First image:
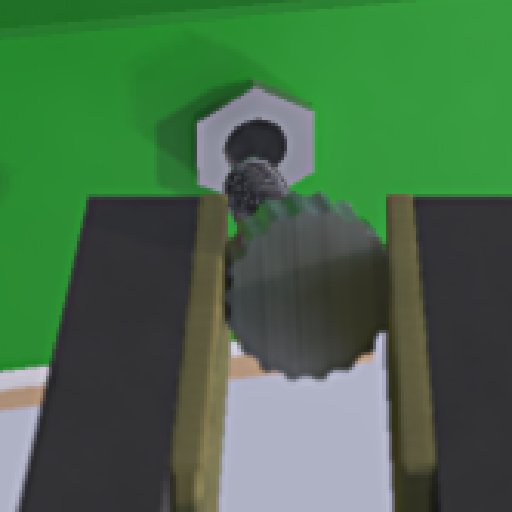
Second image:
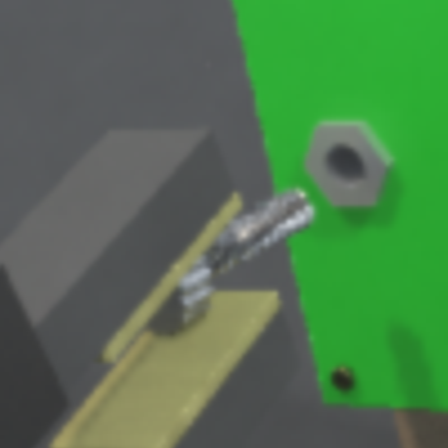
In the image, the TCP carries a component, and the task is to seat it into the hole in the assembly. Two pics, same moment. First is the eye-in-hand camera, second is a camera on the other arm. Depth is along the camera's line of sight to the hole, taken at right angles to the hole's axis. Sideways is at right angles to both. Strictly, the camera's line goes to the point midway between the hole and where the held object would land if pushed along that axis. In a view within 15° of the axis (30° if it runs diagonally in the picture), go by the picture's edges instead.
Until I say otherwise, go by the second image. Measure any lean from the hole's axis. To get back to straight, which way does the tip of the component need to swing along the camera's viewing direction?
Away from the camera
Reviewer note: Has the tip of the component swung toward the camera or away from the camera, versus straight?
The tip has swung 11° toward the camera.
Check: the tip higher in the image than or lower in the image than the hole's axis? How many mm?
0.9 mm lower
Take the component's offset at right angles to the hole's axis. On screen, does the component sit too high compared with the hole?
No
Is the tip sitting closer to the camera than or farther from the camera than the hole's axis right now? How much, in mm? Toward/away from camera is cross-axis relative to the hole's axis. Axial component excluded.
2.8 mm farther
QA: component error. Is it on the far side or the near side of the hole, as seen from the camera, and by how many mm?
Far side, 2.8 mm
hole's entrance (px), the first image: (255, 148)
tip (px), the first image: (252, 187)
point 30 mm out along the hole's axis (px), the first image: (314, 318)
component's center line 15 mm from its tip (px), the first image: (280, 238)
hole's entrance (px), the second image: (345, 166)
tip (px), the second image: (298, 208)
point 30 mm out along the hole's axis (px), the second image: (234, 246)
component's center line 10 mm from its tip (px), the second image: (248, 234)
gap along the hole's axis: 10.8 mm
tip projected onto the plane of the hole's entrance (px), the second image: (336, 180)
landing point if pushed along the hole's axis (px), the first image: (234, 133)
